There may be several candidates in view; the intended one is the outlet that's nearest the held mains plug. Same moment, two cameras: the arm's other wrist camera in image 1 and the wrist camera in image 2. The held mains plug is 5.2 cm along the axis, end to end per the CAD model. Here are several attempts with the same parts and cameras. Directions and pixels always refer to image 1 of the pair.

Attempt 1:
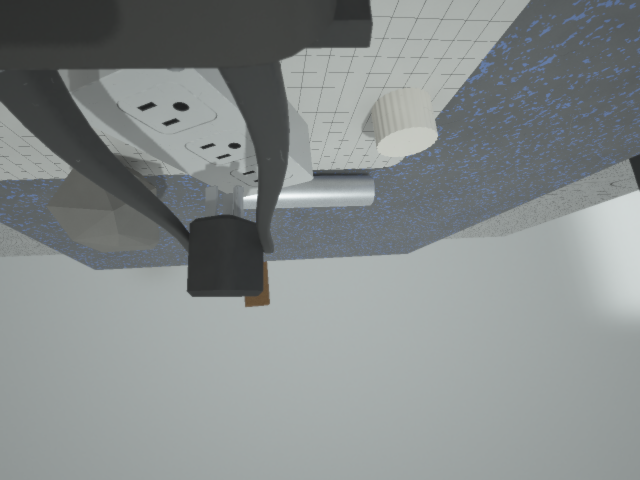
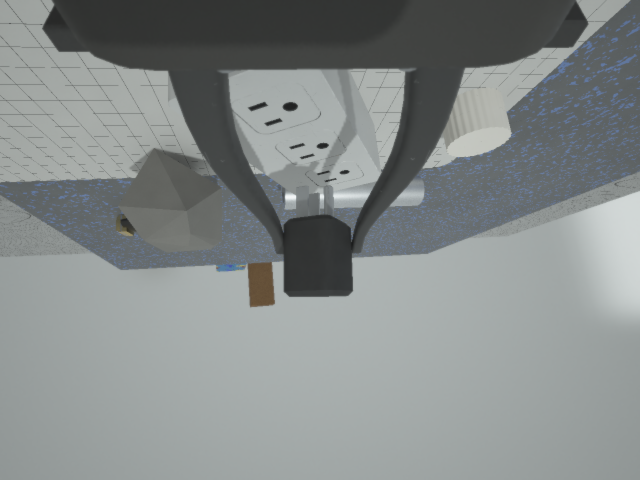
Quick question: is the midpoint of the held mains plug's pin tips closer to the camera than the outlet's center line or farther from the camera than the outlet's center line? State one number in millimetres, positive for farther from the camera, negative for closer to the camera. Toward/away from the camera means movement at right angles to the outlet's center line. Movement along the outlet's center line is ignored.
2
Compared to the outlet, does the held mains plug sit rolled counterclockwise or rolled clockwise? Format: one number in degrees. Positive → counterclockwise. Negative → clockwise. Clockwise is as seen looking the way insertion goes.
4
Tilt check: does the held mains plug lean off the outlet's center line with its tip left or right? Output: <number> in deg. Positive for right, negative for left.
4
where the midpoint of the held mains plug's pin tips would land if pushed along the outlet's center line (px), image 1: (227, 150)
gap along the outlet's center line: 20 mm

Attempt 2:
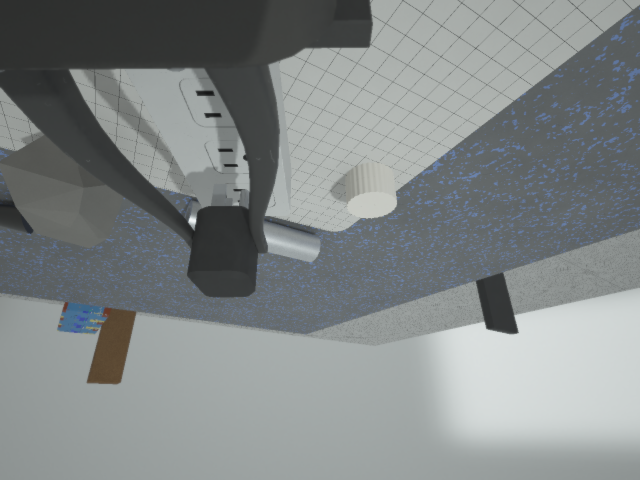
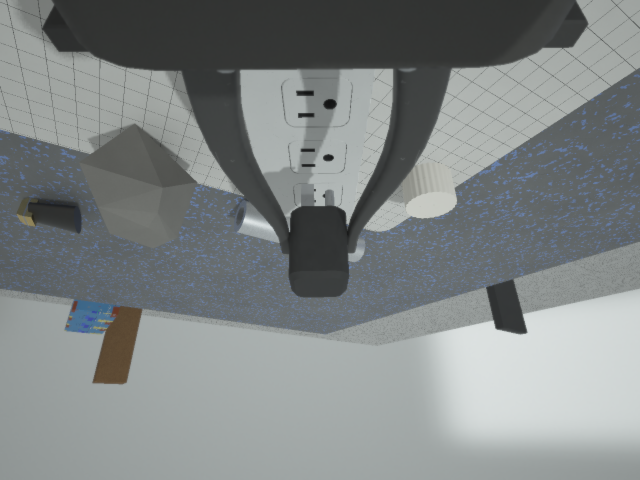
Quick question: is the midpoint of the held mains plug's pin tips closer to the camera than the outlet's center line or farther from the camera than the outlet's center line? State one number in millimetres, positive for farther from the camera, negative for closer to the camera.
0
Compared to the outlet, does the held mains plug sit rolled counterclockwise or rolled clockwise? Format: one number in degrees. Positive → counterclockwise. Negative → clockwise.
0
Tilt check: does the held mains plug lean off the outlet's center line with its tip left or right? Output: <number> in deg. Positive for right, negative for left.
0
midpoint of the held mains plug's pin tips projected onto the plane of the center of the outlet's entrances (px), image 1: (237, 158)
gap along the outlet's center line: 22 mm
